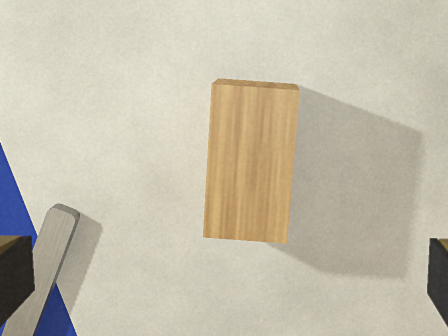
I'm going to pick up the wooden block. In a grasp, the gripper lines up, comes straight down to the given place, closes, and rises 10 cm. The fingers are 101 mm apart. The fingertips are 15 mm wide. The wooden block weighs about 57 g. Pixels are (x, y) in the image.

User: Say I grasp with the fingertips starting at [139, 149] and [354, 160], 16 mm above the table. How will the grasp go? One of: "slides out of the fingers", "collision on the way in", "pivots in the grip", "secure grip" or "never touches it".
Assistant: secure grip
